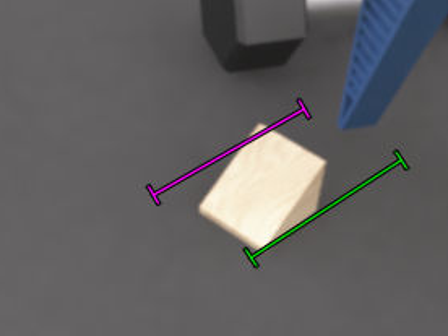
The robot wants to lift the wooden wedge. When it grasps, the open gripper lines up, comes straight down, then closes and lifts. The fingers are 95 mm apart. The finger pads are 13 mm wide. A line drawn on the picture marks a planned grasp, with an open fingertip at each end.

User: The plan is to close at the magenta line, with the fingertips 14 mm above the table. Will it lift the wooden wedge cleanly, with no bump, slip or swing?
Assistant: No.
